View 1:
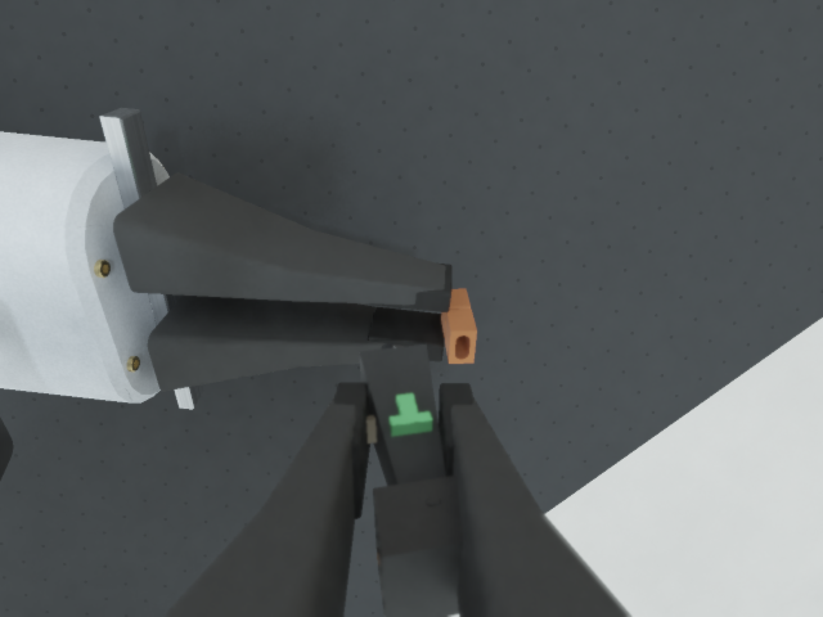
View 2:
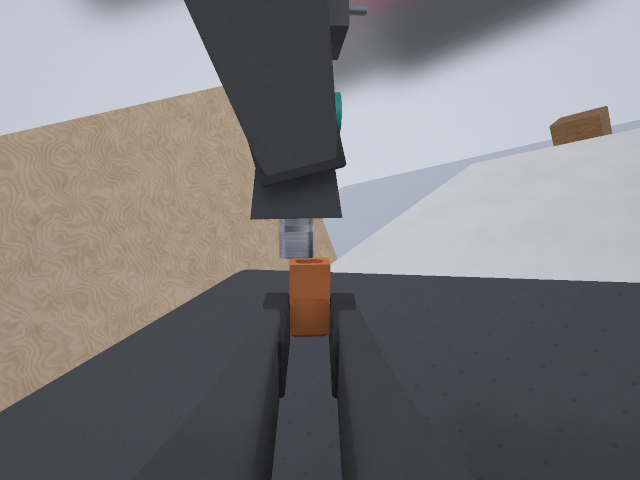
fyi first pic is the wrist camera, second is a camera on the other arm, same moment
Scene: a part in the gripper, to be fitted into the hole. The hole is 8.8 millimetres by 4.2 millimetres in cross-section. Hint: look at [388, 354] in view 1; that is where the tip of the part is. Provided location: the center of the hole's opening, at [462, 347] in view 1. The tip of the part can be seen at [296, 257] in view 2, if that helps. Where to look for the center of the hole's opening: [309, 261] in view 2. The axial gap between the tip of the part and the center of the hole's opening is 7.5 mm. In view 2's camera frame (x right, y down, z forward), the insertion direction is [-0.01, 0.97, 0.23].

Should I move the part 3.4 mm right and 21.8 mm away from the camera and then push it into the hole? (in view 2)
No. Tilt the part's rear end 8° towards the camera, pivoting on its tip. Then make that move, and guide it straight in.
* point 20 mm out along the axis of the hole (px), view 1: [472, 396]
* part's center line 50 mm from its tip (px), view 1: [426, 520]
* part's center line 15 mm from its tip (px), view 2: [295, 195]
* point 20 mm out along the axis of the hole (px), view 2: [309, 195]
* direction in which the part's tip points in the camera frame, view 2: [0.01, 0.99, 0.10]
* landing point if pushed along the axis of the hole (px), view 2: [297, 286]
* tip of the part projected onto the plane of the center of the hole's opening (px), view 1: [387, 338]
